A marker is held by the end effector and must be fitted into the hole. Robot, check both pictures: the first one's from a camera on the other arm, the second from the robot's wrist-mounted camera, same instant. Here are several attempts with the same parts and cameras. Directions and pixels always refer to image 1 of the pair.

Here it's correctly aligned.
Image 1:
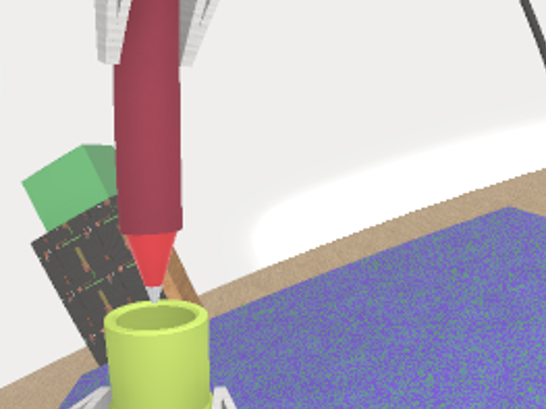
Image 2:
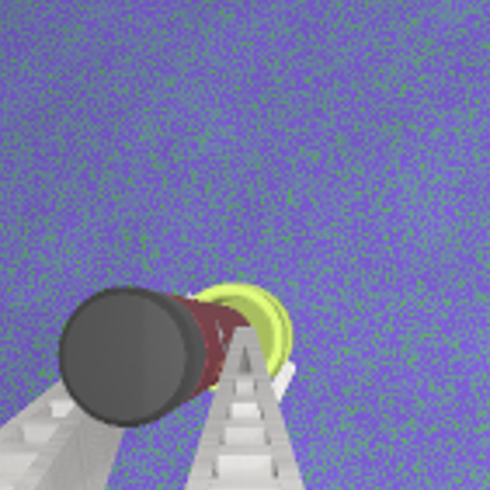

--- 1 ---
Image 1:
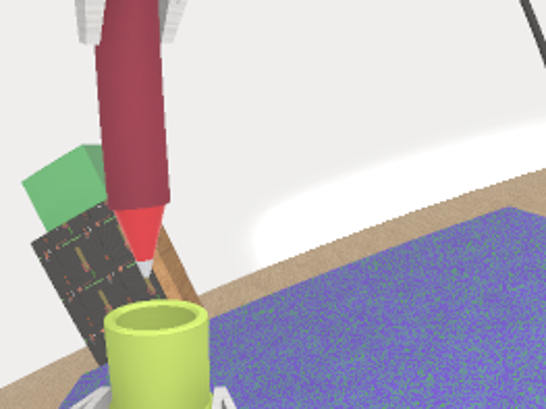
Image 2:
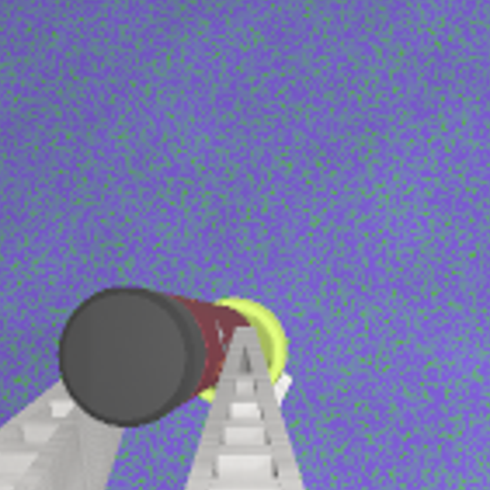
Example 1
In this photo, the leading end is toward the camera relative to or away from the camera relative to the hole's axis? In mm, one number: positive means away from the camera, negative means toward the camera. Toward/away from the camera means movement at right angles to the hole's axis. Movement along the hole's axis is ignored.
+4
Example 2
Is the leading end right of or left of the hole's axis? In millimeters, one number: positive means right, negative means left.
-2
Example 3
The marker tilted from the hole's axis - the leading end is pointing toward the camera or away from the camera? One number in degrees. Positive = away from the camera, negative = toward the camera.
+1
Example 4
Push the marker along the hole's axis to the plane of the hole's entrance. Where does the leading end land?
(148, 311)
